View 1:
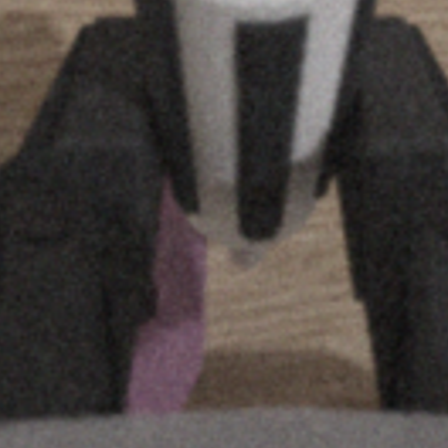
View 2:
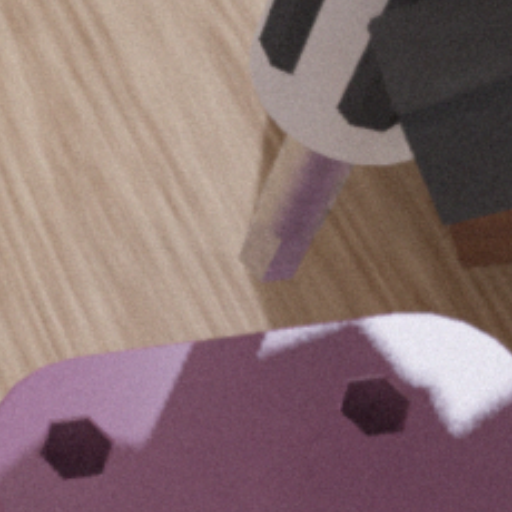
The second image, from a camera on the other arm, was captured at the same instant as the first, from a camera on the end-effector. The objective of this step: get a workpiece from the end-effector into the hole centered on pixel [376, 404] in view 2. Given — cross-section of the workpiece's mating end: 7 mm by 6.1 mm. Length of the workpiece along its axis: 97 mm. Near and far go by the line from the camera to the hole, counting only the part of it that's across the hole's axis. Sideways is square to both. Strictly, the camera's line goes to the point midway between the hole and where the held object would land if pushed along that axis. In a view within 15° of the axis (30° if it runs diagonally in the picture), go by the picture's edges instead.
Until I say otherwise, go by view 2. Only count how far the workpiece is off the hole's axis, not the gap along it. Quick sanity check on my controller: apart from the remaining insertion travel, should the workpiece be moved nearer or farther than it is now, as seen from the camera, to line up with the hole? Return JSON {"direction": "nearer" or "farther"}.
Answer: {"direction": "nearer"}

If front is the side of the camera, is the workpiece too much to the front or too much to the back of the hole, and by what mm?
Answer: Too much to the back, 10.2 mm.

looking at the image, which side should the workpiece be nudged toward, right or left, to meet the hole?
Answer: right

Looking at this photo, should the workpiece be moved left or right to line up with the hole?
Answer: It should be moved right.

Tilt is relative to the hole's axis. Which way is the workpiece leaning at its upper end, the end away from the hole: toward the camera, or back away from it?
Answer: Toward the camera

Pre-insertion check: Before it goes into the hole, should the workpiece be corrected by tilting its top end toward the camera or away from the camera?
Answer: Its top end should be tilted 6° away from the camera.

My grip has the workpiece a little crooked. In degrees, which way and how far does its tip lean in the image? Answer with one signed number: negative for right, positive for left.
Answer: 4°

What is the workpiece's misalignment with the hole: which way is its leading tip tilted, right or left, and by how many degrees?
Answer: Left, 4 degrees

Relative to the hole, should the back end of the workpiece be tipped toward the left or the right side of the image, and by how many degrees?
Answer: Toward the left side, 4 degrees
